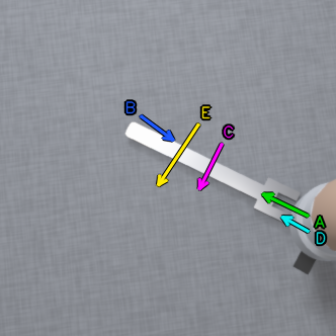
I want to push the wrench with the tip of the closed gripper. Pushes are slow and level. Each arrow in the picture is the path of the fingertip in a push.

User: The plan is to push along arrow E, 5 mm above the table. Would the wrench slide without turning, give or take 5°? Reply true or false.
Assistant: false
